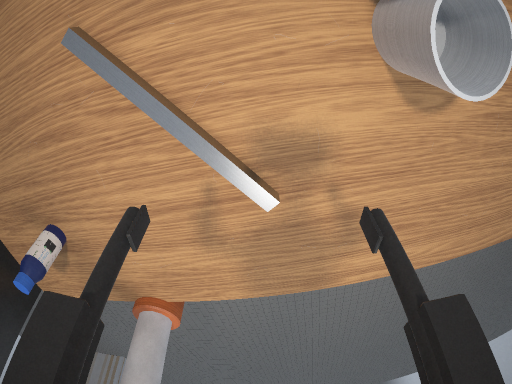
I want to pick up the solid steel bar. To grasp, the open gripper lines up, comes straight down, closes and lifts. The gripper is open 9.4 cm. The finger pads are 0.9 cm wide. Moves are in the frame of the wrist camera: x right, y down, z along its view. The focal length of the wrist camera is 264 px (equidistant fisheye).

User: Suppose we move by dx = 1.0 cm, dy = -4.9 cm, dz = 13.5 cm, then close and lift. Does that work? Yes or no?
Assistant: No

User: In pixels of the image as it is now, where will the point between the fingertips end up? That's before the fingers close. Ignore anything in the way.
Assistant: (266, 149)

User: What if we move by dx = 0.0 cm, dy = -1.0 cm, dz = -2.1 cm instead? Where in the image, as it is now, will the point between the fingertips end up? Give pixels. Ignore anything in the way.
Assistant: (254, 191)

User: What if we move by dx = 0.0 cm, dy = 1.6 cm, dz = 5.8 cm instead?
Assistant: (255, 232)
